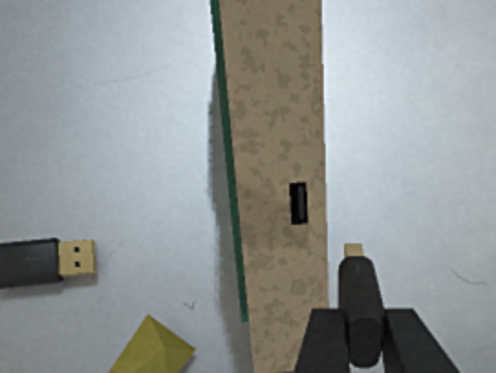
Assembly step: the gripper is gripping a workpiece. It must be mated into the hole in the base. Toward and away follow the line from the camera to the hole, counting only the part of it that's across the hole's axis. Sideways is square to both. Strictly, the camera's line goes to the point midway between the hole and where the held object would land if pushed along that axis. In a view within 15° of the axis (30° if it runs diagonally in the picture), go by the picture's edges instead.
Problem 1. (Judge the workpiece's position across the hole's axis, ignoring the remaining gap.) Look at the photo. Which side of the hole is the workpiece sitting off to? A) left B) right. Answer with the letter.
B

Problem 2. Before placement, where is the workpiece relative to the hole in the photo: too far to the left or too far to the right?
It's too far to the right.

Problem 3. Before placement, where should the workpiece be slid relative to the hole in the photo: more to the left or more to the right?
It should be slid more to the left.

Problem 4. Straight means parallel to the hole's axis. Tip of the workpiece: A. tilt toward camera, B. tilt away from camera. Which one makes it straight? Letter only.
A

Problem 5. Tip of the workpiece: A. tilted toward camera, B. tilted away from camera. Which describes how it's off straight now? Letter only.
B

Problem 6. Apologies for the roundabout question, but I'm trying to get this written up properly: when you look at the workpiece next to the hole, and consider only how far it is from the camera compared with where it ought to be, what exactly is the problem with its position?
It's too far from the camera

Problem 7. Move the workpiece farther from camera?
No

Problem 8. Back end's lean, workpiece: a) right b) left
b

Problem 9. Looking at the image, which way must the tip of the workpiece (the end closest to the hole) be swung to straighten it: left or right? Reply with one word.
left

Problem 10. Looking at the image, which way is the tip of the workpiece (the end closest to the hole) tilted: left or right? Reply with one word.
right
